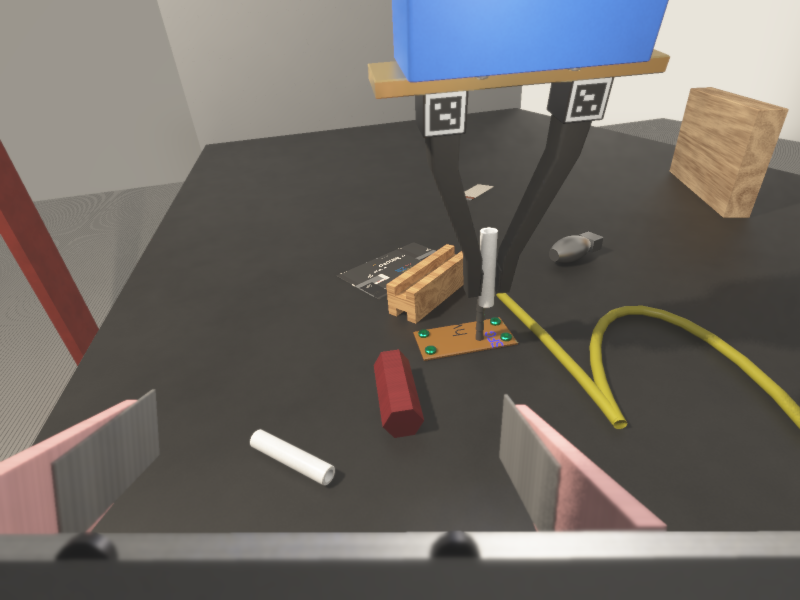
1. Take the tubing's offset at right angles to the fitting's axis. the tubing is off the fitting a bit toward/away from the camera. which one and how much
toward, 7.2 mm
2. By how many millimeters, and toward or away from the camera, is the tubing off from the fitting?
7.2 mm toward the camera.
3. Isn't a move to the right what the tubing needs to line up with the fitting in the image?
No
